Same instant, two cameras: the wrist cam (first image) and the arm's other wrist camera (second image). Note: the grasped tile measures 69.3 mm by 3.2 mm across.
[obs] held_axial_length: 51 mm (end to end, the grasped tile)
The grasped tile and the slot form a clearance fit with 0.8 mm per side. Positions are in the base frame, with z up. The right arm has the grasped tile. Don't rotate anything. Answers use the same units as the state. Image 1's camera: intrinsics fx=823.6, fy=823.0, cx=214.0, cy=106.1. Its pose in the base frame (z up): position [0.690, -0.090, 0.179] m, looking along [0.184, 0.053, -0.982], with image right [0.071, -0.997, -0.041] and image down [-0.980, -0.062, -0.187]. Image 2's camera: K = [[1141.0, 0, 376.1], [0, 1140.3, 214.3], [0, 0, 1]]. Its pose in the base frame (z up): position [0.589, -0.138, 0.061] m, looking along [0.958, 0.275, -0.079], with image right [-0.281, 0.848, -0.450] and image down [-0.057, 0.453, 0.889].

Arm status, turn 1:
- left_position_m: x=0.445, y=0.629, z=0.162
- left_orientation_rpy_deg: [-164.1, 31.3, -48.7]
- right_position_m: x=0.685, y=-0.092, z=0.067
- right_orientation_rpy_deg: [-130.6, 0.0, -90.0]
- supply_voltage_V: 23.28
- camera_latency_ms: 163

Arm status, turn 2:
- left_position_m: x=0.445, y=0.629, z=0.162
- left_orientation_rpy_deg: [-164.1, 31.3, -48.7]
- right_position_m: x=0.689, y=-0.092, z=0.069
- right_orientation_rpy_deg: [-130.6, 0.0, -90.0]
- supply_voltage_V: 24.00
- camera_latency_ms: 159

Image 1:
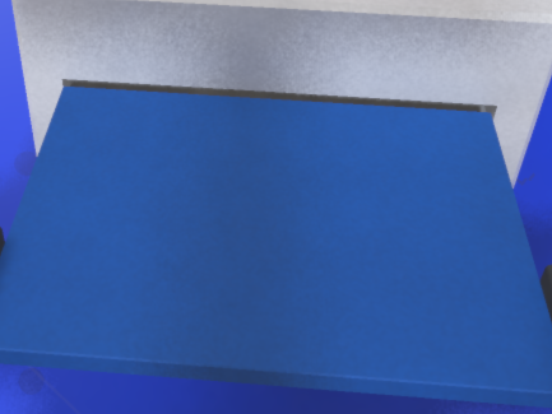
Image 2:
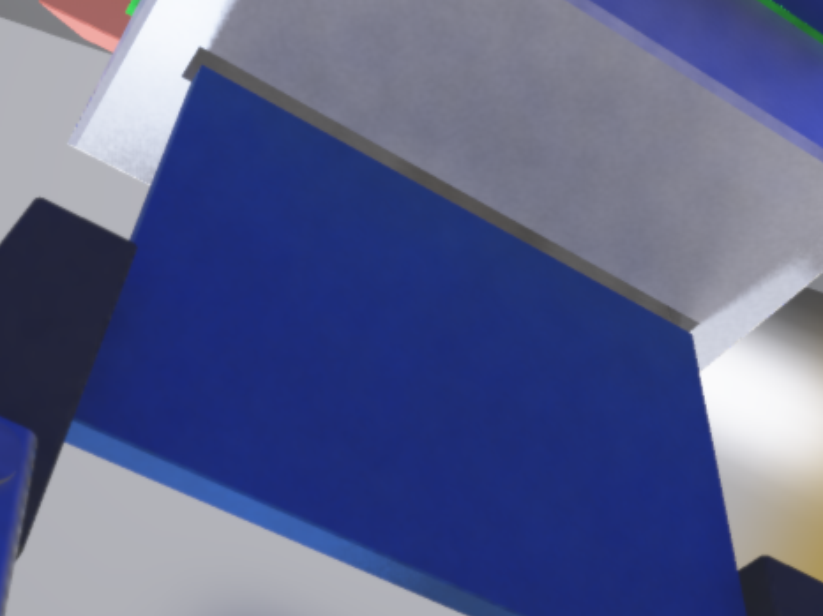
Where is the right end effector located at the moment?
x=0.689, y=-0.092, z=0.069
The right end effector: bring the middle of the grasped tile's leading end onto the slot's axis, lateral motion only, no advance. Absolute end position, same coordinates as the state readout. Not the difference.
x=0.689, y=-0.092, z=0.069
